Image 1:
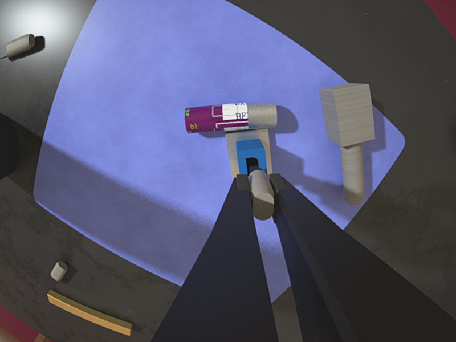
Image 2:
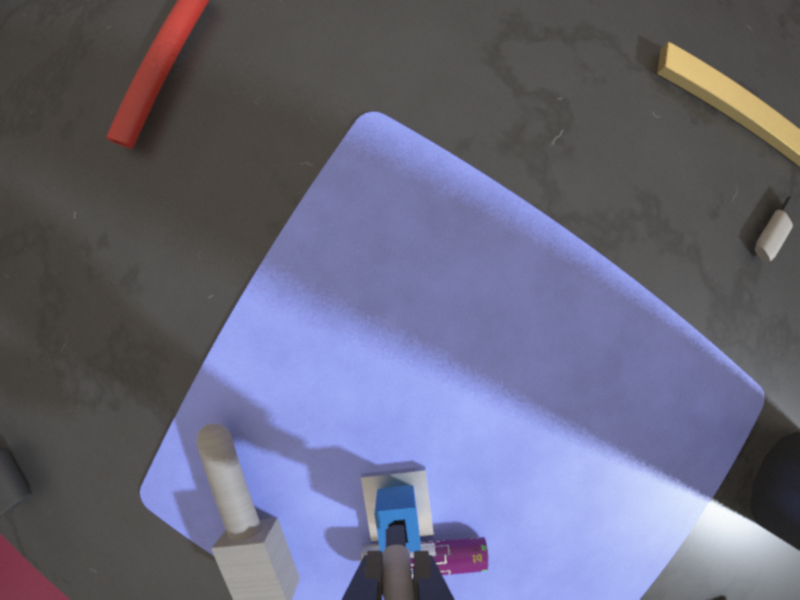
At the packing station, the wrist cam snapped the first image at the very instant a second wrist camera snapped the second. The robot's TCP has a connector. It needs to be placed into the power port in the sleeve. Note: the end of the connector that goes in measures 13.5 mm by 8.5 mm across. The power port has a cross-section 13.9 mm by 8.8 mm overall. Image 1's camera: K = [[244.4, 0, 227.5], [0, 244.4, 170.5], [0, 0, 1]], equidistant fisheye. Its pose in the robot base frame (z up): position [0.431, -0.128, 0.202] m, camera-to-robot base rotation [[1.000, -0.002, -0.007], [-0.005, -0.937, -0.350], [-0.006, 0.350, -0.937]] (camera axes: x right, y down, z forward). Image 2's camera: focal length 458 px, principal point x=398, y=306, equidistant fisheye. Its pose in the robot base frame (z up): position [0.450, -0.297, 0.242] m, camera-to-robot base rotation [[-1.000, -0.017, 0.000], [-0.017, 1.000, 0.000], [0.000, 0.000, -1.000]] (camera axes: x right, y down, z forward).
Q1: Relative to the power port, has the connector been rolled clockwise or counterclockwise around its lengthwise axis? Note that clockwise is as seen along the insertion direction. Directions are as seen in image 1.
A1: Clockwise
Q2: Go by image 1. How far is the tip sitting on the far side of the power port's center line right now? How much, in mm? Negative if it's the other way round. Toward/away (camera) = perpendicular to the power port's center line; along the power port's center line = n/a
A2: 3.4
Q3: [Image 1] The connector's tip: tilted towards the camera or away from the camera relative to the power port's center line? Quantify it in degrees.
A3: Away, 6.7°
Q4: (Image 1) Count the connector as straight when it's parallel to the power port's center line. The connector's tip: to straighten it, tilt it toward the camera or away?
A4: Toward, by 6.7°.
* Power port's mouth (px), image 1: x=252, y=166
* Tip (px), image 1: x=256, y=175
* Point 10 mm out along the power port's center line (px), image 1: x=254, y=171
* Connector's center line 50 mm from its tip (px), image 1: x=262, y=202
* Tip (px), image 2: x=394, y=536
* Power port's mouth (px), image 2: x=397, y=532
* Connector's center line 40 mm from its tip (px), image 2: x=398, y=592
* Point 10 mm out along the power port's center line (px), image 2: x=397, y=541
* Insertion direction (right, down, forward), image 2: [0.00, 0.00, 1.00]
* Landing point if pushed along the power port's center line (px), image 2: x=394, y=526
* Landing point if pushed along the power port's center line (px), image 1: x=254, y=170
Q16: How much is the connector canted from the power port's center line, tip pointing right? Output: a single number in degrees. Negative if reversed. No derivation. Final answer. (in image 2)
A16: -2.4
